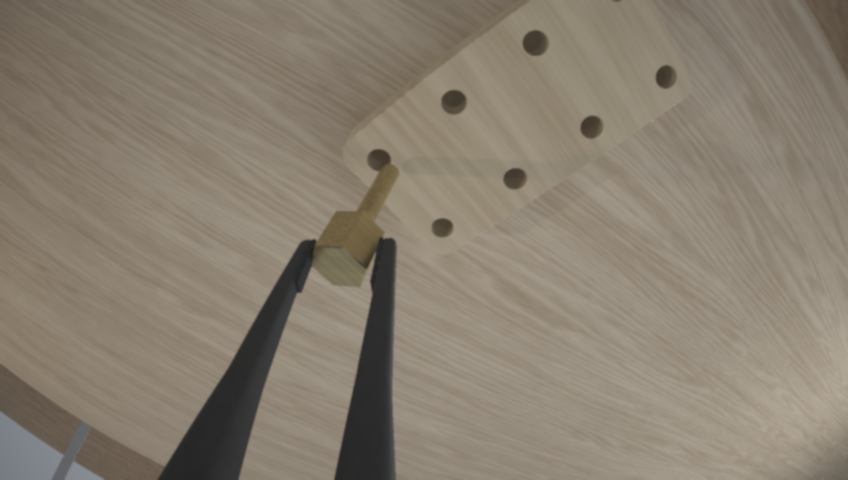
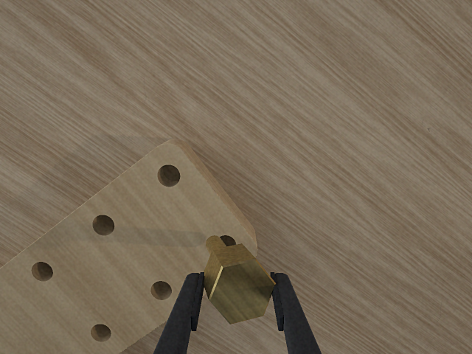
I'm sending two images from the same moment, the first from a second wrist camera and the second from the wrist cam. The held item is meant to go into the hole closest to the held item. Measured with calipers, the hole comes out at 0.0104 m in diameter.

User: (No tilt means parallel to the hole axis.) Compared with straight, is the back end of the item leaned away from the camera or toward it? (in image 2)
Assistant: Toward the camera
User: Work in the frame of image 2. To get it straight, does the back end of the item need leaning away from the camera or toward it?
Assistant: Away from the camera
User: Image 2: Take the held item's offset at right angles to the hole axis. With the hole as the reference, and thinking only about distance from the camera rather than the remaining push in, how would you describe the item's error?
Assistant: Closer to the camera than the target
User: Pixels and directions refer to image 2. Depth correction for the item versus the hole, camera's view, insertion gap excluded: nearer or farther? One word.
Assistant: farther
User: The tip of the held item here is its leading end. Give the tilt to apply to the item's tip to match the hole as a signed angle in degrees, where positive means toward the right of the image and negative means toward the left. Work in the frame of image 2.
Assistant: +12°
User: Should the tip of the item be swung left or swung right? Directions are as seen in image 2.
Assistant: It should be swung right.
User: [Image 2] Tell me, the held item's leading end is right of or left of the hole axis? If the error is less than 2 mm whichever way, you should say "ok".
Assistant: Left
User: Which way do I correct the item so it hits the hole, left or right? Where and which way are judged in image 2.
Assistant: right
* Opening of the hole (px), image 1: (378, 160)
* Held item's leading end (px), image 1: (390, 171)
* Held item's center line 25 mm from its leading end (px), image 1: (369, 208)
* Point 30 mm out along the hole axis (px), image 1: (368, 192)
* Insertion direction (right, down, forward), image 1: [0.03, -0.55, 0.84]
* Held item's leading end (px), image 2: (214, 243)
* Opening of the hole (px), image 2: (225, 245)
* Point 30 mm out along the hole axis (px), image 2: (222, 277)
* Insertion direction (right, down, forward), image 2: [0.00, -0.22, 0.98]
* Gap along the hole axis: 5.2 mm
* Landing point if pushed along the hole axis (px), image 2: (214, 239)
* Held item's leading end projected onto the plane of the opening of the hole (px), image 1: (391, 166)
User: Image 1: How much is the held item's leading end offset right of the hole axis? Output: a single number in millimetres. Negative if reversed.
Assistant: 5.8
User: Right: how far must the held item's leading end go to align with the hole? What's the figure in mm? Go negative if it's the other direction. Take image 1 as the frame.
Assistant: -5.8
